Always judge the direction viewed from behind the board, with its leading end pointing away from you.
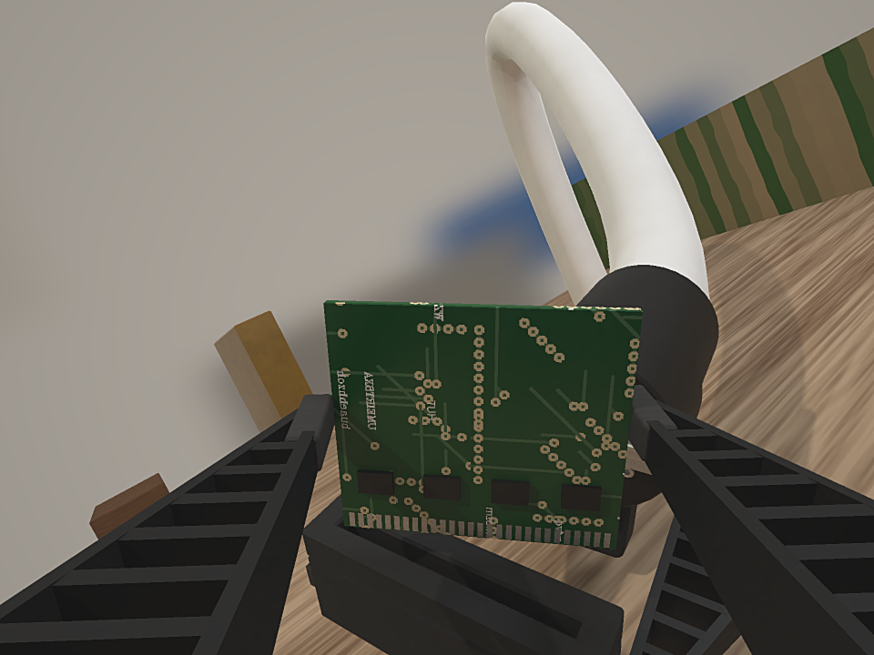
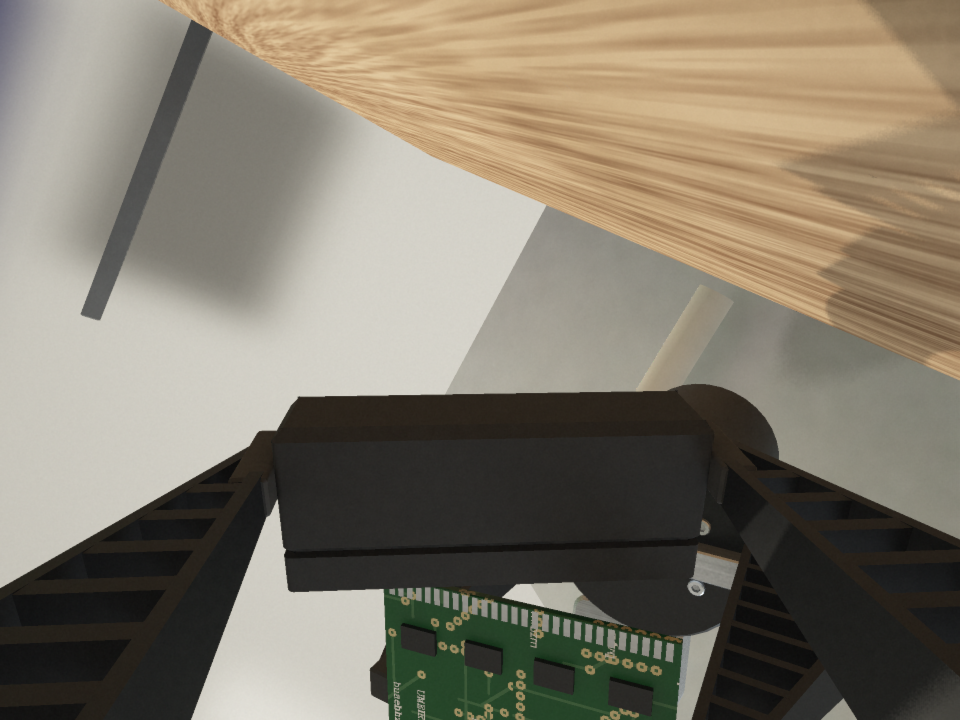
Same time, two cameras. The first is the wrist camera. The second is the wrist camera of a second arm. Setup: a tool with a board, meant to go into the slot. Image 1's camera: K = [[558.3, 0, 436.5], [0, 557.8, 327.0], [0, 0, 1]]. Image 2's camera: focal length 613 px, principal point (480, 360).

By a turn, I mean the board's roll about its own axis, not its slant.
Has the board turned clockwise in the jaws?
Yes
